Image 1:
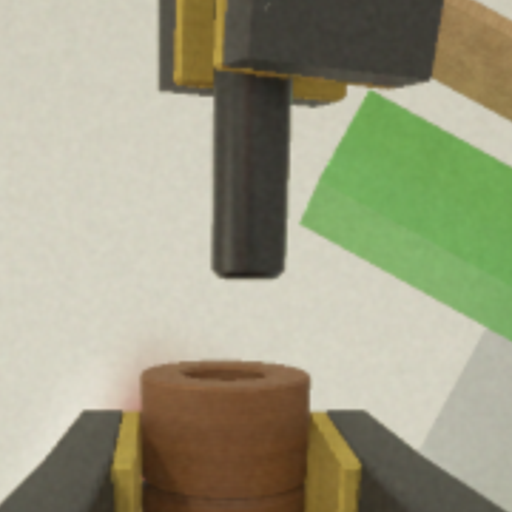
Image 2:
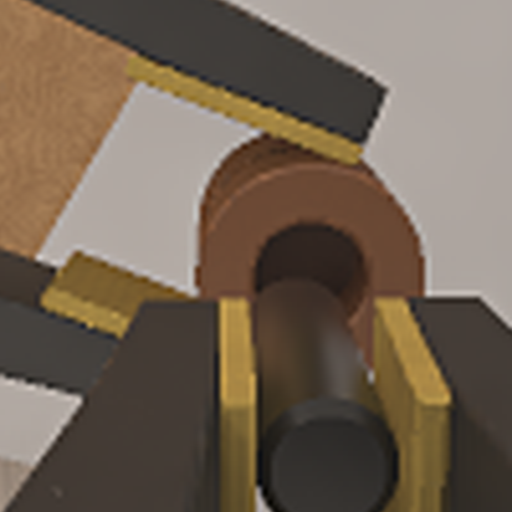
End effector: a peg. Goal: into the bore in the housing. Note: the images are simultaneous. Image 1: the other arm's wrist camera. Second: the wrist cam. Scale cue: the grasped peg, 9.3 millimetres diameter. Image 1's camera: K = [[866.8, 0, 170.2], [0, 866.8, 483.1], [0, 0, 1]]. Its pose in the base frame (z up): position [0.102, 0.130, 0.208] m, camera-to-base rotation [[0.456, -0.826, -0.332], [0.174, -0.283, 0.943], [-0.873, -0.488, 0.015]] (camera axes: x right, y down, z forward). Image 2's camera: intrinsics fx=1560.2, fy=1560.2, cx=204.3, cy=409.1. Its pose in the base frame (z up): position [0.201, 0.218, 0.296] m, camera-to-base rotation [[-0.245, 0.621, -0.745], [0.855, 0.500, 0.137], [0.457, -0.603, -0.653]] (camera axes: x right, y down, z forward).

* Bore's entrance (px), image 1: (225, 372)
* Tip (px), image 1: (247, 278)
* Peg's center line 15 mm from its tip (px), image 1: (251, 149)
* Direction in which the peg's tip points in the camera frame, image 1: [0.00, 0.96, 0.29]
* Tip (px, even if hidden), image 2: (295, 327)
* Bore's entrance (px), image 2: (310, 280)
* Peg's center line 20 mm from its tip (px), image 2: (308, 385)
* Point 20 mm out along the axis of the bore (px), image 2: (325, 326)
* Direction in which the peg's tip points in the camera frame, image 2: [0.01, -0.27, 0.96]
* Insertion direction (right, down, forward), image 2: [0.01, -0.27, 0.96]
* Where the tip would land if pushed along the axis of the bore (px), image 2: (289, 300)
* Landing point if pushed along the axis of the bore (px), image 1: (245, 373)
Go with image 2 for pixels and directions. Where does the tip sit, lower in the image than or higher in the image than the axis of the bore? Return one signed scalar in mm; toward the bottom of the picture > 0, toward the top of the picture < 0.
1.9
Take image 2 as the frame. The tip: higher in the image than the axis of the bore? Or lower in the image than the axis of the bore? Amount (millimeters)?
1.9 mm lower
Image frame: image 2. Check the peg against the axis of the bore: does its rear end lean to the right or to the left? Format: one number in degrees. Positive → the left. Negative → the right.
0
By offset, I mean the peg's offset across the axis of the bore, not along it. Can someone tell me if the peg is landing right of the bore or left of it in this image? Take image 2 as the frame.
It's landing left of it.
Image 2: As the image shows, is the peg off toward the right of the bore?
No
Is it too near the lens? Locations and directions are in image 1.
Yes
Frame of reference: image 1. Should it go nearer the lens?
No
